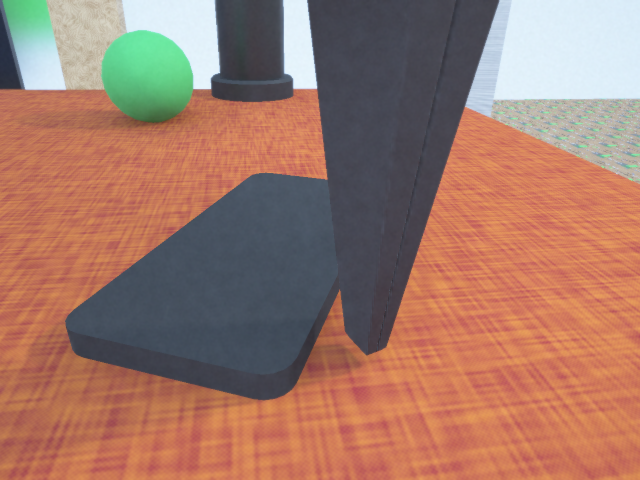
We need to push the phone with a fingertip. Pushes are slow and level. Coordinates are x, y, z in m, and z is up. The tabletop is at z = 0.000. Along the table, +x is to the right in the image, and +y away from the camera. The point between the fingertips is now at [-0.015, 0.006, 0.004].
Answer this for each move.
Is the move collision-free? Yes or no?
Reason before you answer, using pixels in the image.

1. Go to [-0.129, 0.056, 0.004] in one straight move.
Path of the gripper's tip: [364, 343] to [48, 250]
Height above the table: 0.004 m to 0.004 m
After 0.009 m, a finger hits the phone at [316, 315].
Answer: No
